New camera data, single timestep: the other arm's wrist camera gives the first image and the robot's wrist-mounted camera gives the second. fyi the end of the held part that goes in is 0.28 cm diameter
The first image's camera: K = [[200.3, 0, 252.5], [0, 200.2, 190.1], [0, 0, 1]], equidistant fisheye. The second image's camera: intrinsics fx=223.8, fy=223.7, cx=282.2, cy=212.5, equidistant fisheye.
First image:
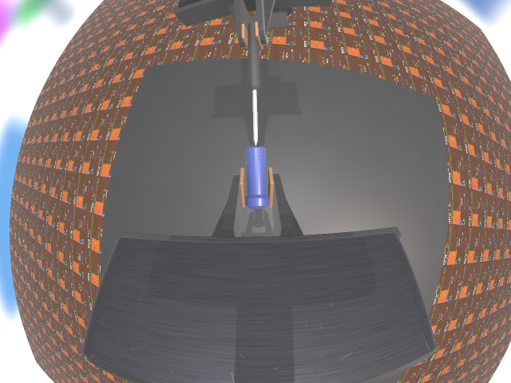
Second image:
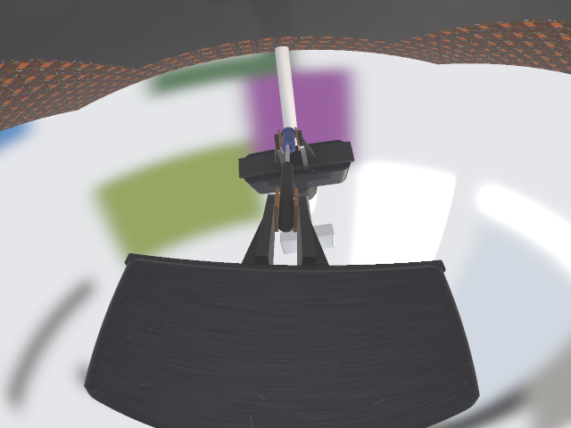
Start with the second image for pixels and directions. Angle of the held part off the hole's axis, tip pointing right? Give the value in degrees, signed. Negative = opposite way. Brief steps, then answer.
Tip at (287, 144)
50 mm back along its center line: (287, 173)
If it were straight, that would be at (287, 173)
The difference has a component of 0.0 px left
At about 1.55 px/mm, that's 0.0 / 1.55 = 0.0 mm
Its rear end leans asin(0.0 / 50) = 0° that way
Answer: 0

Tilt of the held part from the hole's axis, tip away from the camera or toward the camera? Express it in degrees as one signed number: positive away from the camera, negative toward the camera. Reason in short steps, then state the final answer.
Tip at (287, 144)
50 mm back along its center line: (287, 173)
If it were straight, that would be at (287, 173)
The difference has a component of 0.0 px toward the camera
At about 1.33 px/mm, that's 0.0 / 1.33 = 0.0 mm
Its rear end leans asin(0.0 / 50) = 0° that way
Answer: 0

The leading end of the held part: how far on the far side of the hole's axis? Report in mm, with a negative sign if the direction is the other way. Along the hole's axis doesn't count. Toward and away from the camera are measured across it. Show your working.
The second image: tip at (287, 144), hole at (288, 147)
The first image: tip at (255, 145), hole at (255, 148)
Let g be the gap along the axis, d the offset away from the second image's camera, and s the offset to the right in the second image
s ≈ -0.8 mm
In the second image it looks -2.9 mm out along the axis: 0.4 g + 0.92 d = -2.9
In the first image it looks 1.5 mm out along the axis: 0.99 g + 0.15 d + 0.03 s = 1.5
Solving: g = 2.2 mm, d = -4.1 mm
Answer: -4.1

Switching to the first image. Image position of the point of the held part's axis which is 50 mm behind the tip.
(254, 75)

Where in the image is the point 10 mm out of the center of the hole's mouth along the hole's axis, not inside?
(255, 132)

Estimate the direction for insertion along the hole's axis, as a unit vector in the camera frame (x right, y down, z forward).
[0.02, 1.00, 0.06]

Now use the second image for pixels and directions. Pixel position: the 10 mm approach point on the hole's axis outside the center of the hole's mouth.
(288, 152)

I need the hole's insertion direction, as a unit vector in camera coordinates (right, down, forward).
[0.03, -0.65, 0.76]

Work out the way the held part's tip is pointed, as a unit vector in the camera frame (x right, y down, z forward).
[0.03, -0.65, 0.76]

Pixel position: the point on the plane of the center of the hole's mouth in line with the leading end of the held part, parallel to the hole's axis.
(287, 143)

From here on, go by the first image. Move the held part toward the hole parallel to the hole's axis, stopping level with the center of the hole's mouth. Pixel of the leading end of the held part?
(255, 149)
